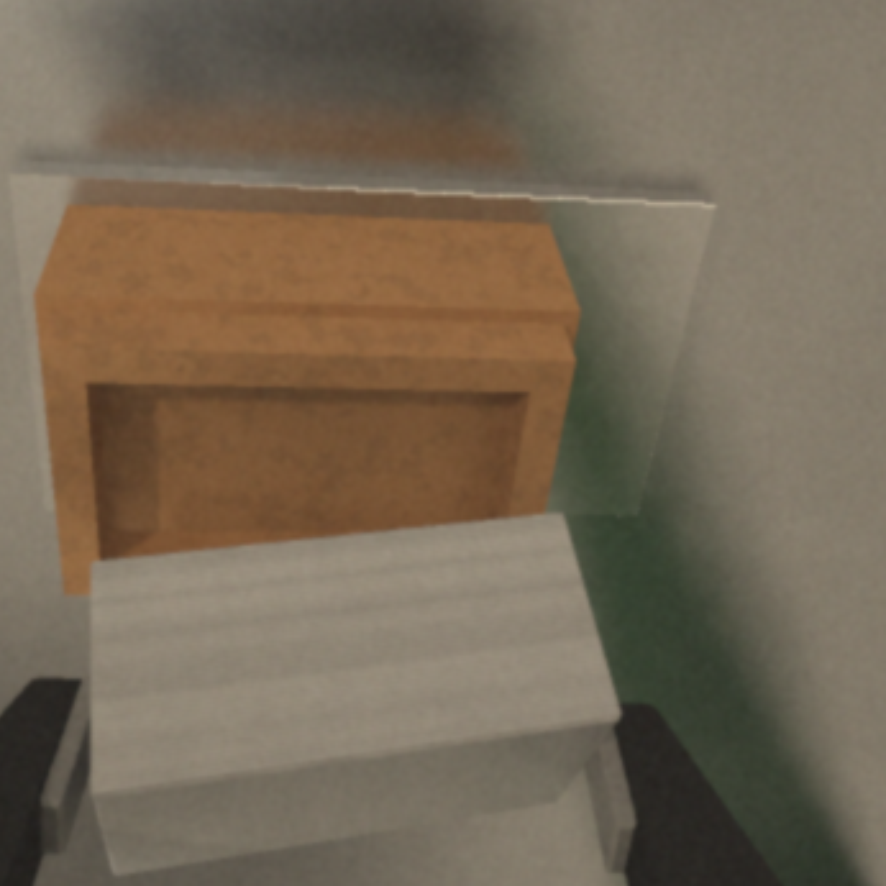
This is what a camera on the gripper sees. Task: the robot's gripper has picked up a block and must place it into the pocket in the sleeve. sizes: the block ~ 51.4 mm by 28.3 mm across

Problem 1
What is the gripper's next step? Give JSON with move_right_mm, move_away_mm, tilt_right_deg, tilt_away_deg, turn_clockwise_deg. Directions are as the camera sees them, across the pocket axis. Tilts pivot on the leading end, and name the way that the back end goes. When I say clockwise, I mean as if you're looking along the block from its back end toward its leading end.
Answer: {"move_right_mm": -2.3, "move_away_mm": -1.1, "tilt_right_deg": -7, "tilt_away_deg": -18, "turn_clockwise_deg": 0}

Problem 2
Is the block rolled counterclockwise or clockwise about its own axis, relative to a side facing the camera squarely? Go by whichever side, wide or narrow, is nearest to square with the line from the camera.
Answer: clockwise

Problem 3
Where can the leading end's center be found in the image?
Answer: (328, 591)

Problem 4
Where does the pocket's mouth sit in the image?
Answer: (308, 483)

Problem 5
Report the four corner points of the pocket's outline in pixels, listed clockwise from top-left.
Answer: (85, 382), (530, 392), (498, 569), (100, 568)

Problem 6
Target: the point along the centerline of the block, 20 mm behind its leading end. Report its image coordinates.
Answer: (352, 765)

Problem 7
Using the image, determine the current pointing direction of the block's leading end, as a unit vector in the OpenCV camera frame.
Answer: [-0.19, -0.76, 0.62]

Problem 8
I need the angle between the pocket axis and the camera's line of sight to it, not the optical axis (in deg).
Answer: 42 degrees

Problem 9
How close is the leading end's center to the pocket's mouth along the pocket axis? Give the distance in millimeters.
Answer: 17.6 mm

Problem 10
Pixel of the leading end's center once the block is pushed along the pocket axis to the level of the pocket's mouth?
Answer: (326, 489)

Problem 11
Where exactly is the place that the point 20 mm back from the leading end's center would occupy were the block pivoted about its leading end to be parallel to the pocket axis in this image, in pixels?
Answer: (331, 738)
